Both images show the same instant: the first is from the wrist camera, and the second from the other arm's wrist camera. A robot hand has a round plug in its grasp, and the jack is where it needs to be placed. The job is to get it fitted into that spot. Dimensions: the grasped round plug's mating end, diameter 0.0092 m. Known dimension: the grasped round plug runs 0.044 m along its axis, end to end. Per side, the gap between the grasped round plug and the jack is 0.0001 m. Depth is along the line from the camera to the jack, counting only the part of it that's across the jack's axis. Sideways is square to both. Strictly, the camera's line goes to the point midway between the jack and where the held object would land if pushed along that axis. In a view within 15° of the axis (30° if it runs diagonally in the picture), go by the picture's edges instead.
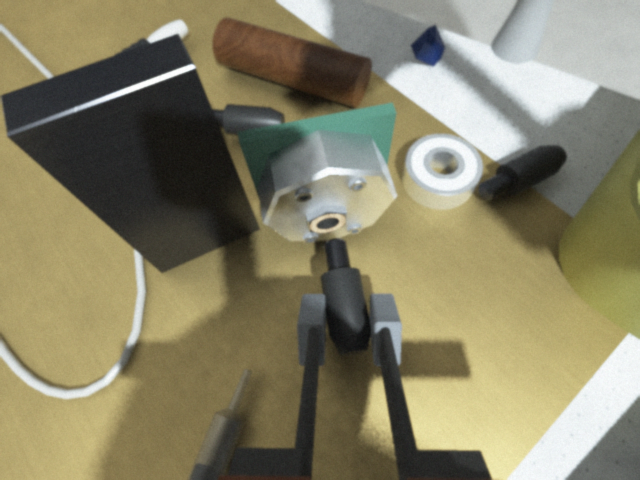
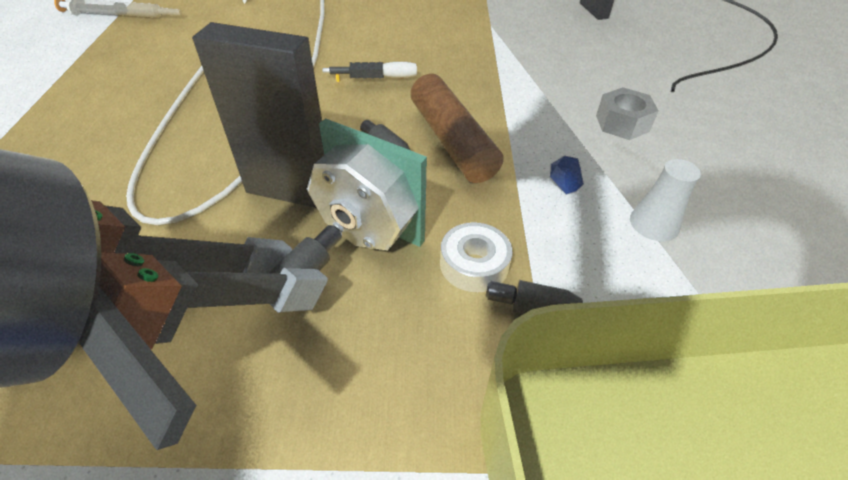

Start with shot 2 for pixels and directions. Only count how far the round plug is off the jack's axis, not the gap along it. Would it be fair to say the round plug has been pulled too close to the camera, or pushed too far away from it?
pushed

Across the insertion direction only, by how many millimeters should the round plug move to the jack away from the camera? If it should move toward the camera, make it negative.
-1 mm

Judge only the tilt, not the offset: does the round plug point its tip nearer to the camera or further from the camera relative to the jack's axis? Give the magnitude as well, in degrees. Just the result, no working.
nearer, 4°
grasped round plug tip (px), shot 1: [334, 241]
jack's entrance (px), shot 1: [327, 223]
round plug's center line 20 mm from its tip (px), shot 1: [342, 289]
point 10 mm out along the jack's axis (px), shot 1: [333, 245]
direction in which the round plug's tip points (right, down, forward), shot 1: [-0.14, -0.91, 0.39]
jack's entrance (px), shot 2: [343, 216]
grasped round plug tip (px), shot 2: [336, 230]
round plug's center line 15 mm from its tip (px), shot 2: [315, 251]
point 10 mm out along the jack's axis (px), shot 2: [330, 229]
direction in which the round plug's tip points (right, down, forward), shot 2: [0.55, -0.65, 0.52]
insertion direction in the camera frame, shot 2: [0.50, -0.64, 0.58]
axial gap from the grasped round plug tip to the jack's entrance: 7 mm
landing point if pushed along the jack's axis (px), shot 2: [345, 221]
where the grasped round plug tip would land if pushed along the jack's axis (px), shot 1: [330, 225]
